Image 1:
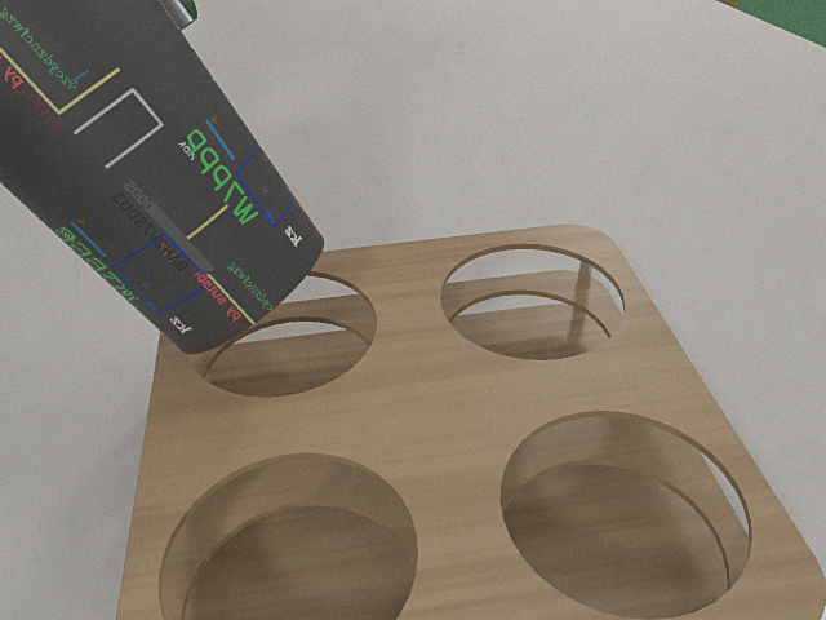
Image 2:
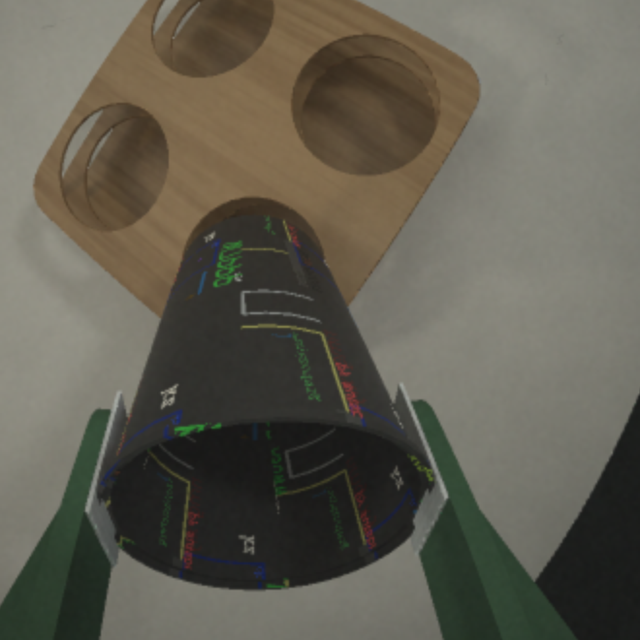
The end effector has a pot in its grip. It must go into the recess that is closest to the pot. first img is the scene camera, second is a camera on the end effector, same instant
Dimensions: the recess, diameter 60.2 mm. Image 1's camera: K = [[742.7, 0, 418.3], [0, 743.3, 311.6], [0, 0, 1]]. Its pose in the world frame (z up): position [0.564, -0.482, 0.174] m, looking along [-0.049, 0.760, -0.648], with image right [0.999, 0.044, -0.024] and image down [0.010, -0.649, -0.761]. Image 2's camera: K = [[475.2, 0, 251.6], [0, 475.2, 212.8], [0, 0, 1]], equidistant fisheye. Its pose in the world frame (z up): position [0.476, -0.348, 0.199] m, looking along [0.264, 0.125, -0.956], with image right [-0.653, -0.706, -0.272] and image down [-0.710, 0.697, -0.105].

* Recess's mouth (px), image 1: (282, 327)
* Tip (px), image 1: (251, 290)
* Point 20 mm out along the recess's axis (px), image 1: (272, 277)
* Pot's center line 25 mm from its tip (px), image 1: (196, 226)
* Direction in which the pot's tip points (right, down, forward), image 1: [0.54, 0.73, 0.43]
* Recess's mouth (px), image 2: (250, 272)
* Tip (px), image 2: (252, 284)
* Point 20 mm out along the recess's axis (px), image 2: (234, 273)
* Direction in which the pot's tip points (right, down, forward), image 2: [-0.03, -0.37, 0.93]
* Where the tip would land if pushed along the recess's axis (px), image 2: (263, 283)
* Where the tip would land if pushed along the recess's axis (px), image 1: (260, 329)

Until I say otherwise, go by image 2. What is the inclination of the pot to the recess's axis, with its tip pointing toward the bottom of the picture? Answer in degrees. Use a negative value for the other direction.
-30

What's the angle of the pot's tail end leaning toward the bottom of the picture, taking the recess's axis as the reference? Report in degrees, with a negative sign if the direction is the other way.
30

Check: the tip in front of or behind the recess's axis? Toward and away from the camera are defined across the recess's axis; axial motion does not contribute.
In front

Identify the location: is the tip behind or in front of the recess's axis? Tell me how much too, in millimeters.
5.1 mm in front

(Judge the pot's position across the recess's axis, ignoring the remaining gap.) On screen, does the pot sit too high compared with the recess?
No

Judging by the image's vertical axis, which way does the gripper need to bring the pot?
Up

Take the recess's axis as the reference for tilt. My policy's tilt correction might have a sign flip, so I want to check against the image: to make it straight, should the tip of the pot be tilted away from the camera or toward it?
The tip should be tilted toward the camera.

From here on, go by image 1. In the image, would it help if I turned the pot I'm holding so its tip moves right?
No
